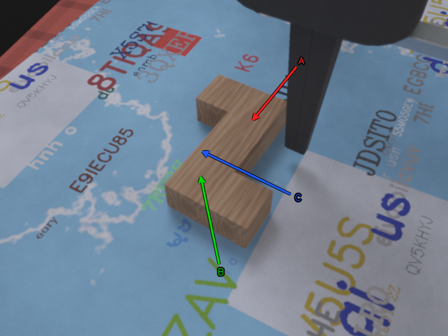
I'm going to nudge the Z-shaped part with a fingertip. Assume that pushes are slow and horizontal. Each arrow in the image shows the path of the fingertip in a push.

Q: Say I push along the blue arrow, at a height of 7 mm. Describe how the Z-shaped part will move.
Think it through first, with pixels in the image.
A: The push goes from [290, 194] to [203, 151].
In the image, it goes mostly left.
The center of mass is at [230, 151].
The push's line passes below the center of mass.
Pushing left, below the center of mass, turns it clockwise.
Answer: It slides, and turns clockwise by about 25° (seen from above).
